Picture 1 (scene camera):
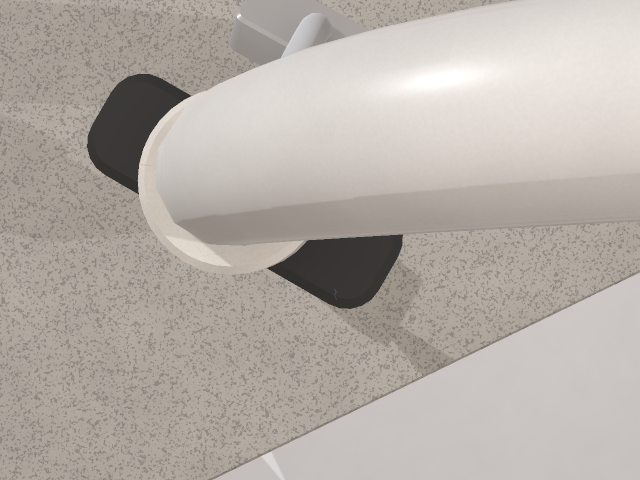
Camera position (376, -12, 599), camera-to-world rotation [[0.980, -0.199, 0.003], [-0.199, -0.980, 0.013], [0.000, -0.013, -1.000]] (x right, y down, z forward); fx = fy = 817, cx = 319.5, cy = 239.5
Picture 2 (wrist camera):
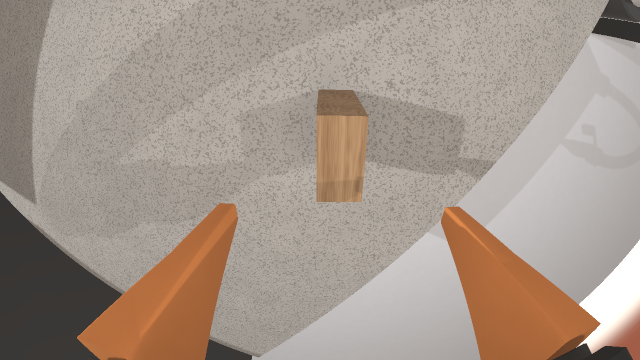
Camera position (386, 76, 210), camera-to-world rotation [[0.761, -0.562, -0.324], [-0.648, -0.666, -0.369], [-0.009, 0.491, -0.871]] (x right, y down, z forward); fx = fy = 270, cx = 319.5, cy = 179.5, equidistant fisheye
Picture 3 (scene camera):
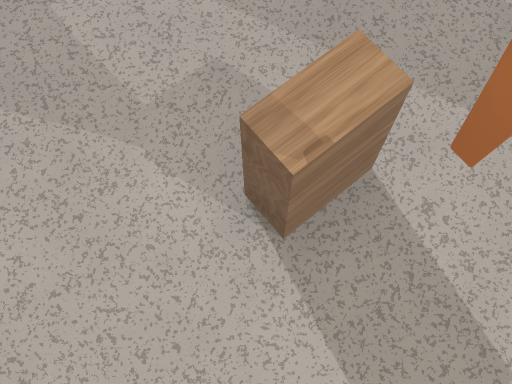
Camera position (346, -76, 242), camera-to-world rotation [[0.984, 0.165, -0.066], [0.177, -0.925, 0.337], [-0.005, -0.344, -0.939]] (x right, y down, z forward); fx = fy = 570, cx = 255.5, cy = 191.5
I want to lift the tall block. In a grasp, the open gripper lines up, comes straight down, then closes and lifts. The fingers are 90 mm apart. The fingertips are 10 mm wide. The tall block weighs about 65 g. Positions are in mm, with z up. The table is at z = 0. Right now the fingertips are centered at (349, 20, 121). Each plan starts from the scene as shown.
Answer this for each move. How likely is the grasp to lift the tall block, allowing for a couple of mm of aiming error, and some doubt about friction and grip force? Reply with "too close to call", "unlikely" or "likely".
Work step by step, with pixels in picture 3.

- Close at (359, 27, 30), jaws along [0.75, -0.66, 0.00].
Open fingertips: (265, 67) and (412, 224)
Their height above the table: 30 mm
Way in: clear.
The fingers overlap it by 45 mm from their tips.
Width at the pads: 26 mm
Once gripped, the pads press on it head-on.
Weight: about 65 g
Center of mass: (316, 146), 10 mm horizontally from the middle of where it's gripped
The pads can hold that.
Answer: likely

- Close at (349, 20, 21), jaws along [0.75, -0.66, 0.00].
Open fingertips: (240, 90) and (378, 245)
Their height above the table: 21 mm
Way in: clear.
The fingers overlap it by 55 mm from their tips.
Width at the pads: 26 mm
Once gripped, the pads press on it head-on.
Weight: about 65 g
Center of mass: (316, 146), 3 mm horizontally from the middle of where it's gripped
The pads can hold that.
Answer: likely

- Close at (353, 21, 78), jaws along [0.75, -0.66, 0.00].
Open fingertips: (247, 5) and (430, 196)
Their height above the table: 78 mm
Way in: clear.
Between the pads: nothing. They close 2 mm short of it.
Answer: unlikely

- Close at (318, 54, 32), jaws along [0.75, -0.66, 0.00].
Open fingertips: (186, 1) and (316, 145)
Their height above the table: 32 mm
Way in: a finger hits the tall block at (321, 97).
Answer: unlikely

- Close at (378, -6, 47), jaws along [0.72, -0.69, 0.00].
Open fingertips: (305, 123) and (469, 317)
Their height above the table: 47 mm
Way in: a finger hits the tall block at (319, 77).
Answer: unlikely
